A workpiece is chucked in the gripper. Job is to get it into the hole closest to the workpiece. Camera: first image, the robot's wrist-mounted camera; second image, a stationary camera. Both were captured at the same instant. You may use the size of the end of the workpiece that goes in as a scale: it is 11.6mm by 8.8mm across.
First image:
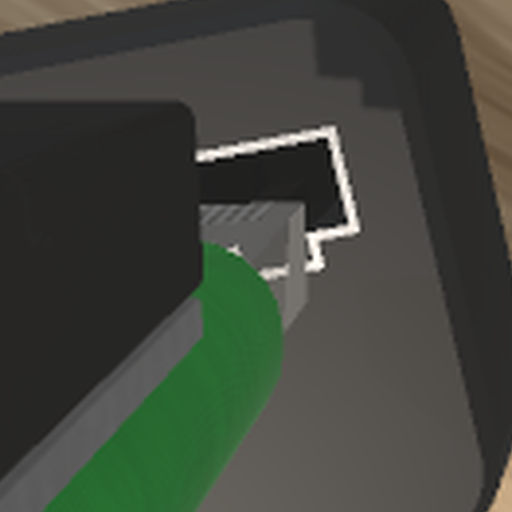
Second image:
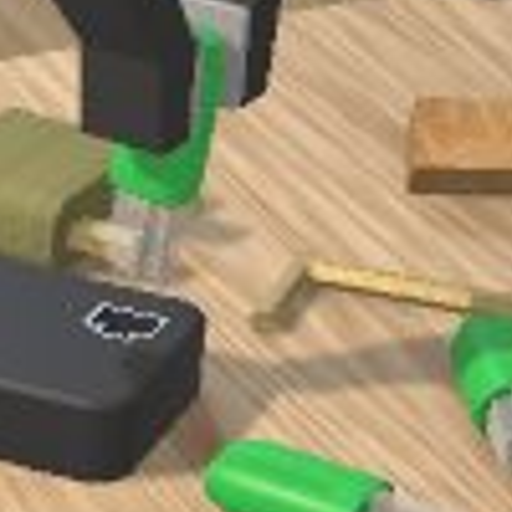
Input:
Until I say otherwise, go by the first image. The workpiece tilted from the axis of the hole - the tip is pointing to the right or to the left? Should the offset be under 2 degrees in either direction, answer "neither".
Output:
Left
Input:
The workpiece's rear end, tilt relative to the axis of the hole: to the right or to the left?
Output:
Right
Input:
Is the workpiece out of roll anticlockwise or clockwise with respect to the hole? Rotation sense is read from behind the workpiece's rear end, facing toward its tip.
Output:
Clockwise
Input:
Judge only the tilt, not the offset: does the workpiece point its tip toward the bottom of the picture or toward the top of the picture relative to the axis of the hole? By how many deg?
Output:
Down, 4 degrees
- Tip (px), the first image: [217, 252]
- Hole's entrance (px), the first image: [261, 195]
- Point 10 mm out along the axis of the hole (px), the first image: [206, 247]
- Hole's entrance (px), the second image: [125, 321]
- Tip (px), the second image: [139, 263]
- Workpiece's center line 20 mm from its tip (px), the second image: [159, 162]
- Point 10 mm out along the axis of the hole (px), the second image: [129, 272]
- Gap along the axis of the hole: 12 mm
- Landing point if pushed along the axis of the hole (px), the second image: [134, 323]
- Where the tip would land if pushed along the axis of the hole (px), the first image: [282, 190]
